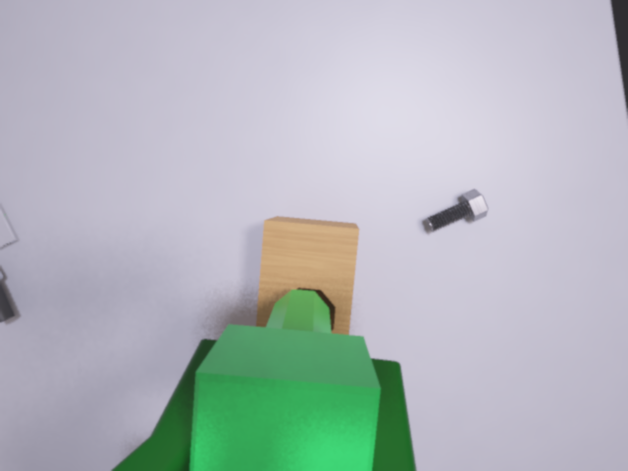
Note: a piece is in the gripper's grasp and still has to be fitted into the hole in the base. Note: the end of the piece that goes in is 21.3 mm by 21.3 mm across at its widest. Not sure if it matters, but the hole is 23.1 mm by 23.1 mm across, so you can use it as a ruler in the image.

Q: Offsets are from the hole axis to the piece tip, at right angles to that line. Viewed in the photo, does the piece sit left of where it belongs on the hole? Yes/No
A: Yes
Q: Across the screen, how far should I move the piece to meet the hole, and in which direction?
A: 2 mm to the right
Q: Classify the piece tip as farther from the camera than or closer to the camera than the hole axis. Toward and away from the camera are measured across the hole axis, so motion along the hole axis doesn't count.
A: closer
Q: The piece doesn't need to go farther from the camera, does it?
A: Yes, it does.
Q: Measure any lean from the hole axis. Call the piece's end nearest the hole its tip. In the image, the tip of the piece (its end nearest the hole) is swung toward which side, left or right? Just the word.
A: left
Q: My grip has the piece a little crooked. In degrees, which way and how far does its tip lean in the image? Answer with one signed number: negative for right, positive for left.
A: 3°
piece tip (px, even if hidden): (301, 315)
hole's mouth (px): (307, 315)
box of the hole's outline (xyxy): [279, 287, 335, 343]
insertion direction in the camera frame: [0.06, -0.09, 0.99]
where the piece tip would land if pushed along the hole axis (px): (303, 309)
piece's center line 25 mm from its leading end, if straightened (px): (294, 336)
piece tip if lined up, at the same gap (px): (305, 321)
